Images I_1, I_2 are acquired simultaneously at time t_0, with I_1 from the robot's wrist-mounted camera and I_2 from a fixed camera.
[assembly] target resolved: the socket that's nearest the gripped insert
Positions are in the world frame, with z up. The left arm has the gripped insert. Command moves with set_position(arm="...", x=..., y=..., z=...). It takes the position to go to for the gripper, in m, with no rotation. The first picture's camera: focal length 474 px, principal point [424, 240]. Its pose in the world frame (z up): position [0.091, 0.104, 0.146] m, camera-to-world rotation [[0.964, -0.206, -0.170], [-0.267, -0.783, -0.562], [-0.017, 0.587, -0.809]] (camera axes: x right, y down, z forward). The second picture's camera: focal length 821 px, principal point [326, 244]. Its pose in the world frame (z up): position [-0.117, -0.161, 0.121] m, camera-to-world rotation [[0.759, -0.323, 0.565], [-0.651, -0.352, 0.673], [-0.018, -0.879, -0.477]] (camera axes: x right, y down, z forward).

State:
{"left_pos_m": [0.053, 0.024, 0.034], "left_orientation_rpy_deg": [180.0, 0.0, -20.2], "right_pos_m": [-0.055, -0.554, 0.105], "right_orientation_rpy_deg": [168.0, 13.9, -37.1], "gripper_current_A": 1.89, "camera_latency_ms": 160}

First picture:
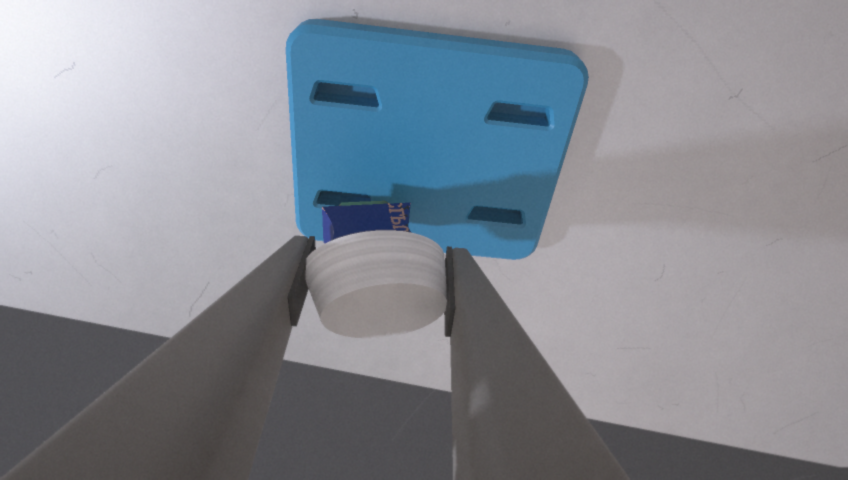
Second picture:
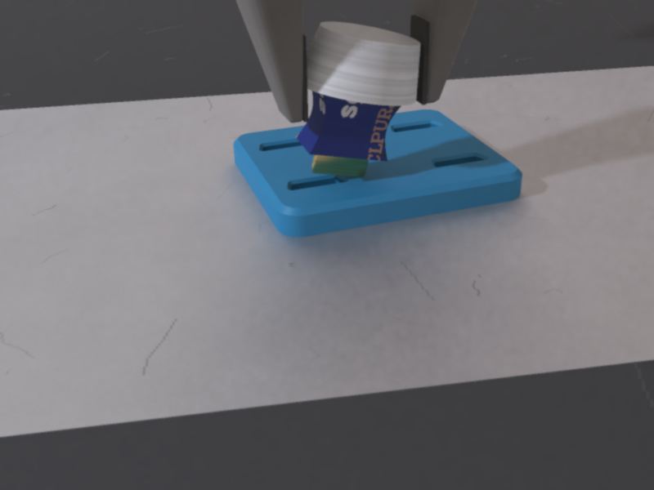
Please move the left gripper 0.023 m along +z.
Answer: set_position(arm="left", x=0.053, y=0.024, z=0.057)

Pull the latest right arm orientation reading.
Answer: [168.0, 13.9, -37.1]

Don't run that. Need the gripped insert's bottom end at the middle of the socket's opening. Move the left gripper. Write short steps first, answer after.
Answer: Now at [0.053, 0.024, 0.034]
Move by [-0.006, 0.003, -0.002]
x: 0.053 - 0.006 = 0.047
y: 0.024 + 0.003 = 0.027
z: 0.034 - 0.002 = 0.032
Answer: set_position(arm="left", x=0.047, y=0.027, z=0.032)
